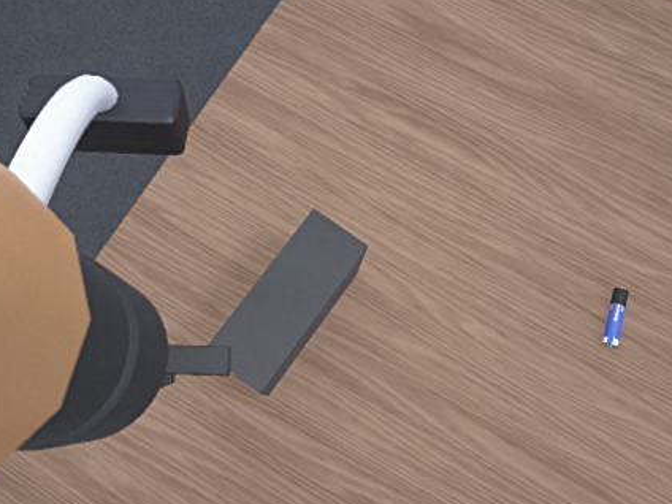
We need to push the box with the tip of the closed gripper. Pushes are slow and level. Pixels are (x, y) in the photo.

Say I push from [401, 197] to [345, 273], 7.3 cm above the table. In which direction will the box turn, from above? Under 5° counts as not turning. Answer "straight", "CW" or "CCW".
CW
